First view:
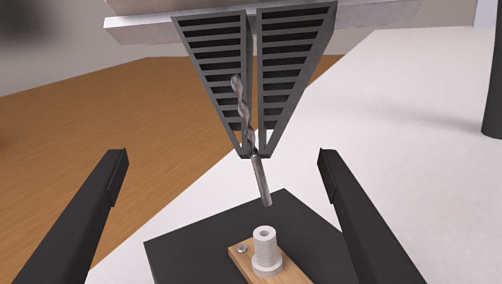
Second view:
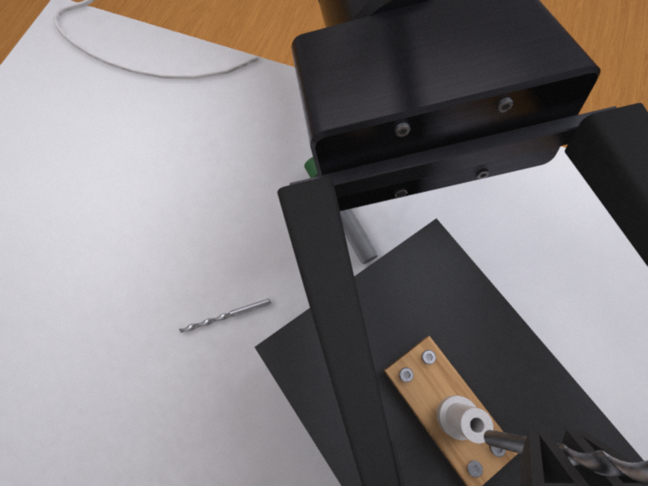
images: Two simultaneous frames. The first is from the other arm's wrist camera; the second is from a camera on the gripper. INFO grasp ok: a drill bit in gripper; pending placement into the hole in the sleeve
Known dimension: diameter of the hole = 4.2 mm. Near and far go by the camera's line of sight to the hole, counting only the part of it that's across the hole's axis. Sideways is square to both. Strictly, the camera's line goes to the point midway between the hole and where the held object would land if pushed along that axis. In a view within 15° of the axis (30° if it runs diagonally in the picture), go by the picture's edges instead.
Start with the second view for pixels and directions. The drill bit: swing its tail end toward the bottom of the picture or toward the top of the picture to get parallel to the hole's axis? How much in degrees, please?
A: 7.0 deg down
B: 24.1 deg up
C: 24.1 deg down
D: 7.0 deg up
A
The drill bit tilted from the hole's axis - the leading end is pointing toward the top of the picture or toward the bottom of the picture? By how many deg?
7.0 deg down
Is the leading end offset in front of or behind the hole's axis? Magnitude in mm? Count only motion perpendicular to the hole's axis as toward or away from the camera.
1.9 mm in front
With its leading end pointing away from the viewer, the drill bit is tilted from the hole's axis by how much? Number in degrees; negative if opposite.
-4.7
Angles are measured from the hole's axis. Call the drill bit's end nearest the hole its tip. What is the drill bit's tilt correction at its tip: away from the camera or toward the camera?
The tip needs 4.7° away from the camera.
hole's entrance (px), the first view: [264, 232]
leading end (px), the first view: [267, 204]
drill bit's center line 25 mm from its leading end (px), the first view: [254, 152]
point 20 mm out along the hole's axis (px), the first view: [260, 193]
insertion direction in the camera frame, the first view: [0.09, 0.91, 0.40]
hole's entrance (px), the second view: [477, 425]
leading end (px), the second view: [489, 437]
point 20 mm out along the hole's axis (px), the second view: [508, 439]
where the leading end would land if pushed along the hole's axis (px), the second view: [469, 427]
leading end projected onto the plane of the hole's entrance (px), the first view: [270, 231]
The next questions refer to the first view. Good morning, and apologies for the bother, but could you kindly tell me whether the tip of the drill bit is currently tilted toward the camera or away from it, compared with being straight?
Away
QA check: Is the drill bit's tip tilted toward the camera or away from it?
The tip is tilted 3.6° away from the camera.
